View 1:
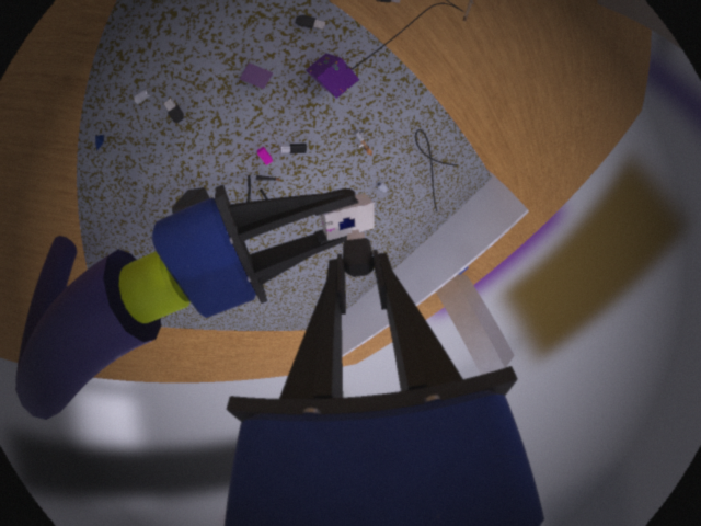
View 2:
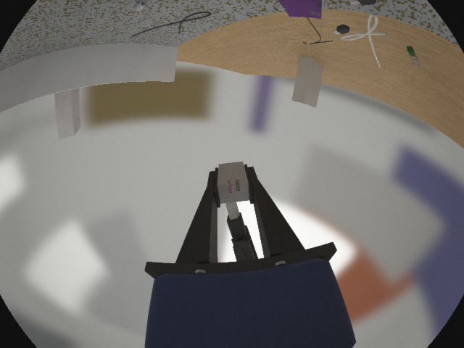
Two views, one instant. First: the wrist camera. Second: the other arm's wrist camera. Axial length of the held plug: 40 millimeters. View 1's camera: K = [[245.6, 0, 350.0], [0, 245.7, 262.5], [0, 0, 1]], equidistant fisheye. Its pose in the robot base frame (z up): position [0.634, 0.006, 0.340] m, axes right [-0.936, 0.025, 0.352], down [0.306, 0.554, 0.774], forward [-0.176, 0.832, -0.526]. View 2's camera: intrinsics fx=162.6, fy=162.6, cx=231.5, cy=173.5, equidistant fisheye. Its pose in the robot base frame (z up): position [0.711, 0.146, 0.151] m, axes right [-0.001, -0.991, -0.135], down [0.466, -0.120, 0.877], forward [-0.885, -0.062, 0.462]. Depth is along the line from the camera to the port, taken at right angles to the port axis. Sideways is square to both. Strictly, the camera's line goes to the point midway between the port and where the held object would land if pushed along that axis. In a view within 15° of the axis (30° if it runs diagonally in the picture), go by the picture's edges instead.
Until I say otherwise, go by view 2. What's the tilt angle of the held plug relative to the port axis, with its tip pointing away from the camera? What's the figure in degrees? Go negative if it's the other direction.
18
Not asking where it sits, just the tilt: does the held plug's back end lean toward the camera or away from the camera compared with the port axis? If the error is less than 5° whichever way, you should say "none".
Toward
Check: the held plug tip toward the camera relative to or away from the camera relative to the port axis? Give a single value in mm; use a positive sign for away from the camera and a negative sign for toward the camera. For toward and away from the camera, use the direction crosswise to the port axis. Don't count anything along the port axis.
2.2
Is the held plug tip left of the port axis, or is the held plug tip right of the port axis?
Left
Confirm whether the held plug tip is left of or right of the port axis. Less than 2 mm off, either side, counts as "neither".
Left
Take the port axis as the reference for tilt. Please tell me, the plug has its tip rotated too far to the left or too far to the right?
Too far to the left.
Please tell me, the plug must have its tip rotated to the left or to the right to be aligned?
To the right.
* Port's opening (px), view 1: x=347, y=224
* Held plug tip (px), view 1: x=356, y=236
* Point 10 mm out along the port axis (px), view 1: x=351, y=231
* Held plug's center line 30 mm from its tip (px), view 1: x=358, y=260
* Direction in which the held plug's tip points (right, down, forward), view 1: [-0.03, -0.55, 0.83]
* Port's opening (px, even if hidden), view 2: x=232, y=191
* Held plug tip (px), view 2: x=229, y=201
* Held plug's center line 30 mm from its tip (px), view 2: x=238, y=229
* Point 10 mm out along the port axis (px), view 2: x=233, y=201
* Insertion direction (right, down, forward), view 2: [-0.11, -0.88, -0.47]
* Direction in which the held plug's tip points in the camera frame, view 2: [-0.26, -0.95, -0.17]
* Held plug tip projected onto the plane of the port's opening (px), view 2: x=228, y=190
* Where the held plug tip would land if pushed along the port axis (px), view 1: x=350, y=228
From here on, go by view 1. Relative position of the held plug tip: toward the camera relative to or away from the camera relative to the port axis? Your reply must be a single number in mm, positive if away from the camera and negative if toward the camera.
4.1
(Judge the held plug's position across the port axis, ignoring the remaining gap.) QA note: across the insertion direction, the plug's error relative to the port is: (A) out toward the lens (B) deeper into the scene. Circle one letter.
B
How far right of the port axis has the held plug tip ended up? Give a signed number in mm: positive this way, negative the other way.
0.5
